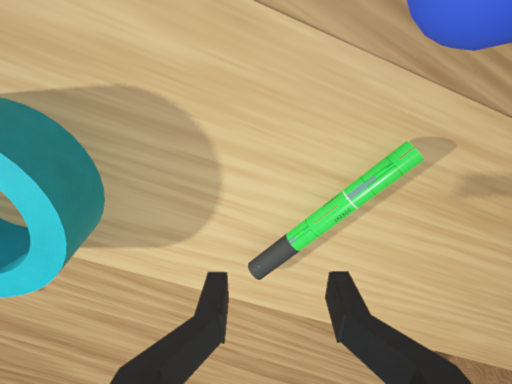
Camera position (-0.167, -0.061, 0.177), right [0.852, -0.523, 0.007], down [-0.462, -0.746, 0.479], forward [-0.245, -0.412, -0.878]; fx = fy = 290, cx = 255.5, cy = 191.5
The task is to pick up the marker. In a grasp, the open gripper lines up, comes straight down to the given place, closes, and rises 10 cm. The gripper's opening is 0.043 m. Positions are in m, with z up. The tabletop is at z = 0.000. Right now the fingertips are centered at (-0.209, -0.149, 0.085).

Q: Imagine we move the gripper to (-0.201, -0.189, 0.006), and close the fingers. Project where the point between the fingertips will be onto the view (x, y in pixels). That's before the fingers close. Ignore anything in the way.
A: (306, 231)

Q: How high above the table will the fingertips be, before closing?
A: 0.006 m

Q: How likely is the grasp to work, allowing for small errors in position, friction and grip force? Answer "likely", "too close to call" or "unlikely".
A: likely

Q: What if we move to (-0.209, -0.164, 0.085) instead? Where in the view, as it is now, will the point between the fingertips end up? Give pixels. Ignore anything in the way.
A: (293, 305)

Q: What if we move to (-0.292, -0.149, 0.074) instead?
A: (142, 327)

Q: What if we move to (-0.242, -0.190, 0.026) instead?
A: (259, 274)

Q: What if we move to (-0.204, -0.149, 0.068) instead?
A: (283, 253)
